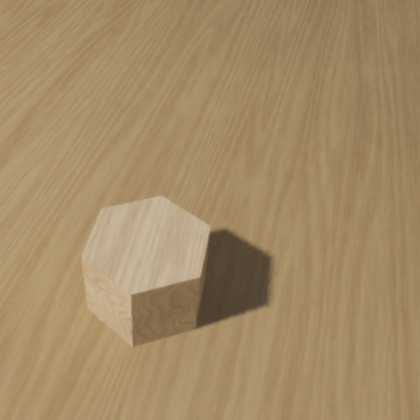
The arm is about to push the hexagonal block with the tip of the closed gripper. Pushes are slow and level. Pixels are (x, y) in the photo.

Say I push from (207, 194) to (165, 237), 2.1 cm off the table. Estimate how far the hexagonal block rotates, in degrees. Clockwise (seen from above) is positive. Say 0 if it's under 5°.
0
